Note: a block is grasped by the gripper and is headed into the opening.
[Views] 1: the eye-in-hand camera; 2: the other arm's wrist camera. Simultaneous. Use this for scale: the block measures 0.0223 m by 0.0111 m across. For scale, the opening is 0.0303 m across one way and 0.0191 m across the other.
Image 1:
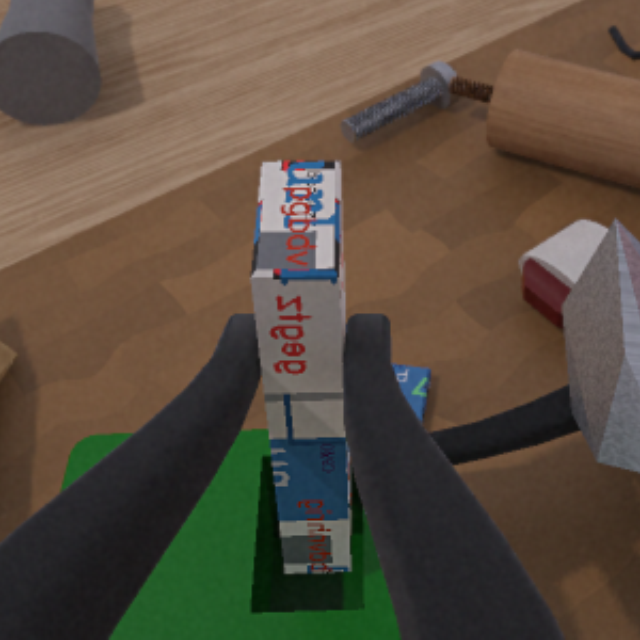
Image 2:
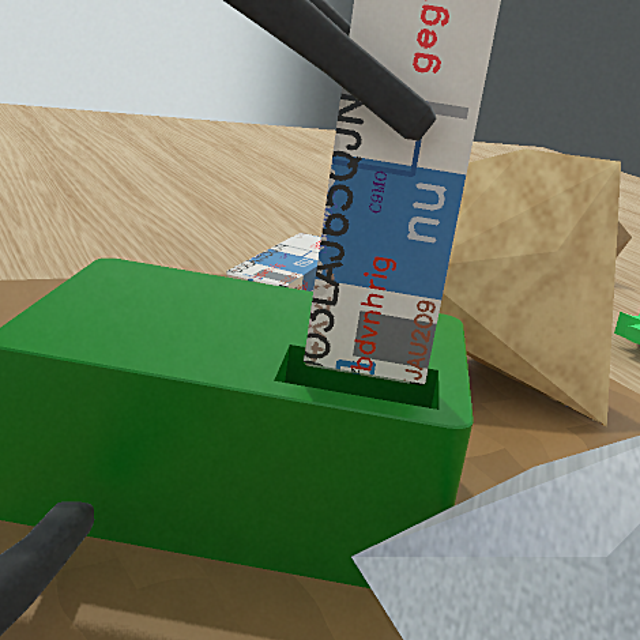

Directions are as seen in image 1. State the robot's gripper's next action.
It's lined up and straight, so push it straight in.
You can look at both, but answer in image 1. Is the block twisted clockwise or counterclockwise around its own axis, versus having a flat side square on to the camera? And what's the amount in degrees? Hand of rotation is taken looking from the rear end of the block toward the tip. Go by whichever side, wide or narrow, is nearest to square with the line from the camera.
Clockwise, 5 degrees
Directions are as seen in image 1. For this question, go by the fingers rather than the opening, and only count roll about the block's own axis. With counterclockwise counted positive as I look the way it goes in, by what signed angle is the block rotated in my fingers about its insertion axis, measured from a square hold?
2°
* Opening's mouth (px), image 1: [309, 527]
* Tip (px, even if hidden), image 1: [319, 514]
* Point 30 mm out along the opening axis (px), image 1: [299, 426]
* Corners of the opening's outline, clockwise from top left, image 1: [262, 455], [362, 452], [364, 609], [250, 613]
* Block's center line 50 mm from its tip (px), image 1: [306, 327]
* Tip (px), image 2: [365, 365]
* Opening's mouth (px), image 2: [360, 375]
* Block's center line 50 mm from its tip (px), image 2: [411, 91]
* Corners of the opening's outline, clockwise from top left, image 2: [289, 344], [438, 370], [439, 409], [273, 380]
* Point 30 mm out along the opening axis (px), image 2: [386, 221]
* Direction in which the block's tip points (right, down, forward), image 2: [-0.14, 0.92, 0.37]
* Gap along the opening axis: 3.0 mm
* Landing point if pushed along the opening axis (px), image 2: [363, 379]
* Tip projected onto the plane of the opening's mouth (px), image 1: [320, 523]
